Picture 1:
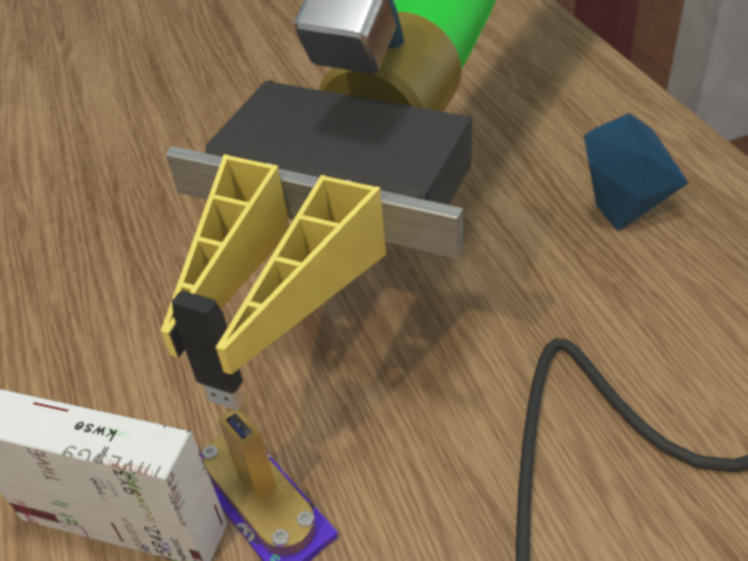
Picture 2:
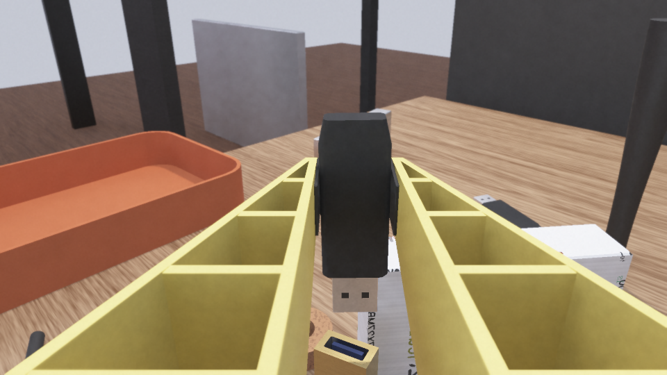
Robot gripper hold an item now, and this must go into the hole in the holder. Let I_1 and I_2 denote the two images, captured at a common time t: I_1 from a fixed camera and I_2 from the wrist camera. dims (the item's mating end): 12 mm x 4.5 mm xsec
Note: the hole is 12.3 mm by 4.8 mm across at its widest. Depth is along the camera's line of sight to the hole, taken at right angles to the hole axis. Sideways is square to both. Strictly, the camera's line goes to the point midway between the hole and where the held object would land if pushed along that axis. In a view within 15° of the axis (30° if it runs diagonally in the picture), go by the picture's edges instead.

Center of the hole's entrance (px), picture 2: [346, 348]
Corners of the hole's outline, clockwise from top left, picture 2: [331, 336], [369, 349], [362, 361], [323, 346]
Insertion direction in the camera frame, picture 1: [0.08, 0.71, 0.70]
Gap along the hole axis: 14.3 mm
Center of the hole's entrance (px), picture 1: [239, 425]
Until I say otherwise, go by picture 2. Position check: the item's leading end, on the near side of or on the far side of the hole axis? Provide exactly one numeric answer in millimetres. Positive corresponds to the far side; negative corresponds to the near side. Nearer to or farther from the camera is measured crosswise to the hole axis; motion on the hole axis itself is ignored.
0.2
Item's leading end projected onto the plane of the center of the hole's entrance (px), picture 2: [354, 347]
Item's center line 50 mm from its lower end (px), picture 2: [354, 130]
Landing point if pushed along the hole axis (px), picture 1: [233, 424]
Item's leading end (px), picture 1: [226, 401]
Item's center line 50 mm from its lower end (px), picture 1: [196, 308]
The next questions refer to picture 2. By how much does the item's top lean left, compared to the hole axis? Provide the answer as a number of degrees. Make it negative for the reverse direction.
1
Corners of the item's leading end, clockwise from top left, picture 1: [215, 392], [243, 401], [237, 411], [208, 401]
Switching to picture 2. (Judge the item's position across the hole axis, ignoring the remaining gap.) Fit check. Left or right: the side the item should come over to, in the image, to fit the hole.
Left
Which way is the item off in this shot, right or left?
It's off to the right.
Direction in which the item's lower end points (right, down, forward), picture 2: [0.01, 0.92, 0.40]
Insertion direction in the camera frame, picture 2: [0.00, 0.91, 0.41]
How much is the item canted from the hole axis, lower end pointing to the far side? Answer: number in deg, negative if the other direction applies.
0
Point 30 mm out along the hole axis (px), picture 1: [222, 375]
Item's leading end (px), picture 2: [354, 307]
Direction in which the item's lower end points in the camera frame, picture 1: [0.07, 0.70, 0.71]
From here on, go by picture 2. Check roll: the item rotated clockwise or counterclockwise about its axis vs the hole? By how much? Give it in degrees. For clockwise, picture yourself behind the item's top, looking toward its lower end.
Counterclockwise, 27°
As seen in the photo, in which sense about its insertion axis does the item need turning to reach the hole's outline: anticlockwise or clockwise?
clockwise
